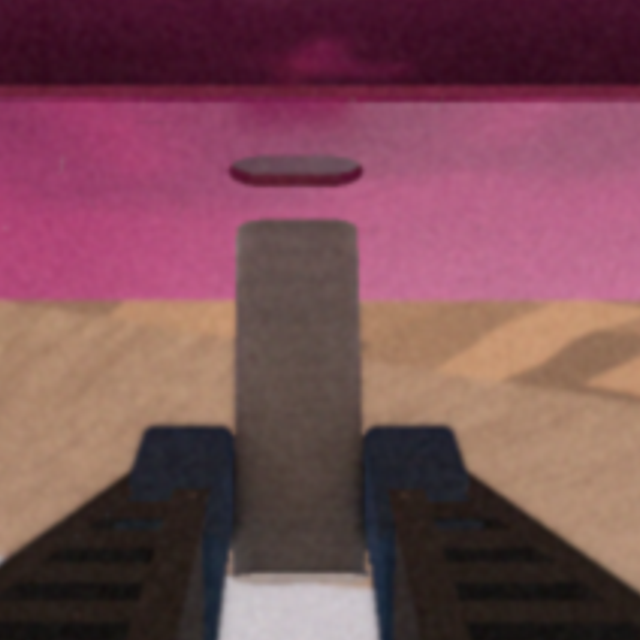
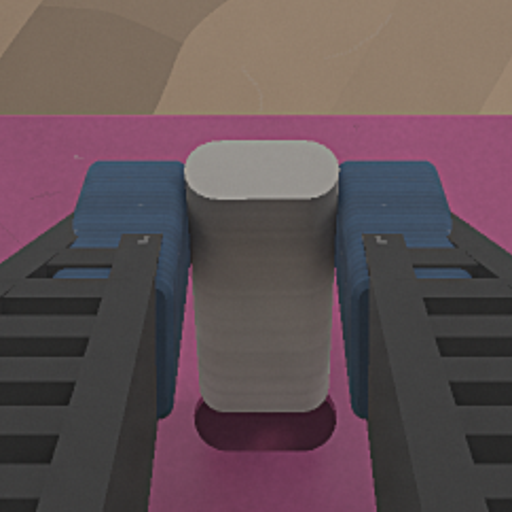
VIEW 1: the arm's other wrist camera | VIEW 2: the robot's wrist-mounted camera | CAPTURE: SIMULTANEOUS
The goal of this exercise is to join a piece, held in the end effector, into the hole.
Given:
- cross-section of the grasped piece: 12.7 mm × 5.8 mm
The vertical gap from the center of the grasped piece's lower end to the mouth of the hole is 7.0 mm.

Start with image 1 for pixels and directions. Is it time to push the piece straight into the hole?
Yes. It's lined up and straight, so push it straight in.
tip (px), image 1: (297, 230)
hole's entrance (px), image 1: (295, 171)
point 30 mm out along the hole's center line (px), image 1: (295, 448)
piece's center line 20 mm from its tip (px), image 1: (298, 417)
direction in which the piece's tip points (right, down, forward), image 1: [-0.01, -0.89, 0.45]
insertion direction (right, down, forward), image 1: [0.00, -0.89, 0.45]
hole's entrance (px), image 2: (265, 415)
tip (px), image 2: (264, 384)
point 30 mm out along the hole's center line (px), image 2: (265, 250)
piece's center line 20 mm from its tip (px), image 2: (262, 272)
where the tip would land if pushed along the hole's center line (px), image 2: (264, 419)
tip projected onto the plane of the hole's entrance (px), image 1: (297, 170)
